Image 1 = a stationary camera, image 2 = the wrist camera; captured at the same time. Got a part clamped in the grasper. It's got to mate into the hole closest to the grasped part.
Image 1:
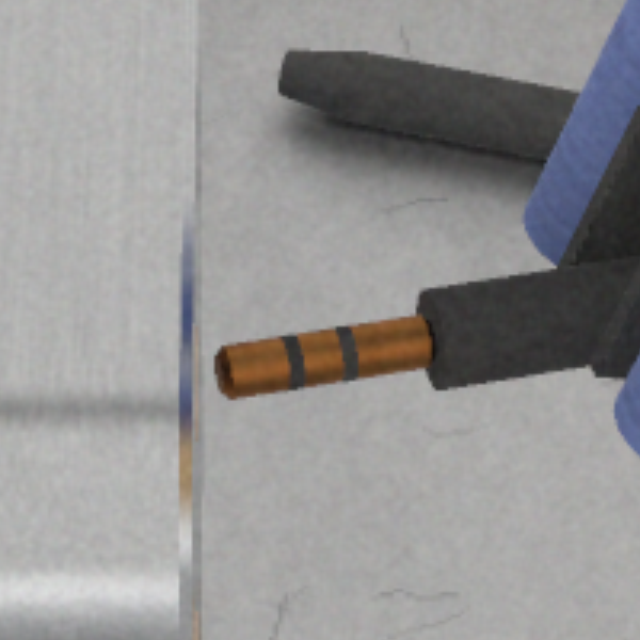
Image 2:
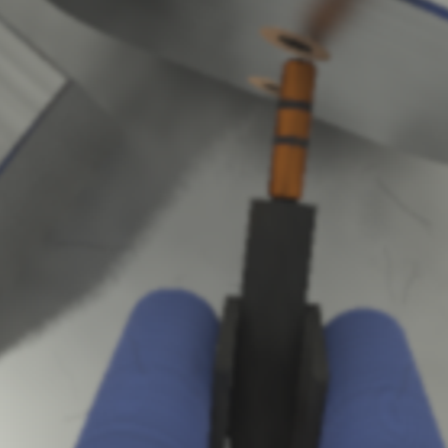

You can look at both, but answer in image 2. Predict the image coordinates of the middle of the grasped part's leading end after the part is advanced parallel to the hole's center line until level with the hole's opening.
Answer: [305, 49]

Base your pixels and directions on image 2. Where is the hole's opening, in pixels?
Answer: [295, 44]

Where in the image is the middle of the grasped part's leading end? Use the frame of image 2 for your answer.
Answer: [300, 60]

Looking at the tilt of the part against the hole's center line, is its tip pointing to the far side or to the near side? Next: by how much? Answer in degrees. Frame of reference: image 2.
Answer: Near side, 1°

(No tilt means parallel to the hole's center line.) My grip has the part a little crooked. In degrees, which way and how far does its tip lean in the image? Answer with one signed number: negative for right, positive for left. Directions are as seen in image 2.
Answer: 14°

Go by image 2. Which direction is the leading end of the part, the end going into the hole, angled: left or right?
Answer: left

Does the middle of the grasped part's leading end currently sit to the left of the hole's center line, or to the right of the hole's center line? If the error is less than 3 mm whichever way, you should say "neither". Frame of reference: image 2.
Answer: neither

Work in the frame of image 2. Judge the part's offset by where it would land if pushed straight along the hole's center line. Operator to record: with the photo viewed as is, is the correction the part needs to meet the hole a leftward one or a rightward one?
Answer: Leftward

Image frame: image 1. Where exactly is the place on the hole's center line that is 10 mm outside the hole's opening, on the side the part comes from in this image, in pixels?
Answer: [356, 382]

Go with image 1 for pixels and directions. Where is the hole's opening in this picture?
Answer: [197, 382]

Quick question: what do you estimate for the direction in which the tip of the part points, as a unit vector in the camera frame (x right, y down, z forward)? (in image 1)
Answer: [-0.97, 0.17, -0.18]

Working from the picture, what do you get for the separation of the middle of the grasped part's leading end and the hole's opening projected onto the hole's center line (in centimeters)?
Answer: 0.13 cm

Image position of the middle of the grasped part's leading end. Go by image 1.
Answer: [218, 374]

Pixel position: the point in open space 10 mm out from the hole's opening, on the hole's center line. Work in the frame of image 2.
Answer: [258, 137]

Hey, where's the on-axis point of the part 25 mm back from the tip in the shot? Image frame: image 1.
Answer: [594, 314]

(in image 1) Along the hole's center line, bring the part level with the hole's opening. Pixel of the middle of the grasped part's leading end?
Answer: [197, 374]
